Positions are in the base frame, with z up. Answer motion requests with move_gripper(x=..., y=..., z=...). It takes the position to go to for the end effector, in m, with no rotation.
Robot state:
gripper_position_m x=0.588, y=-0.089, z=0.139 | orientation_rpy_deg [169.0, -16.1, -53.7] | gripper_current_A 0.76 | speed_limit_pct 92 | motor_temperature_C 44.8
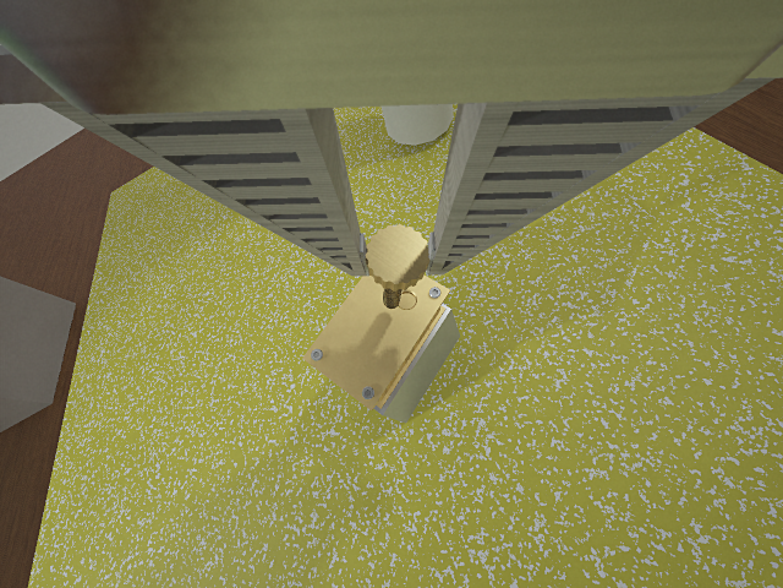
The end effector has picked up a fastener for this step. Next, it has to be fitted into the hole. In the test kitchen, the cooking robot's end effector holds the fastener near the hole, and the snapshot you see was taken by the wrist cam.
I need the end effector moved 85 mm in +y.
move_gripper(x=0.588, y=-0.004, z=0.139)
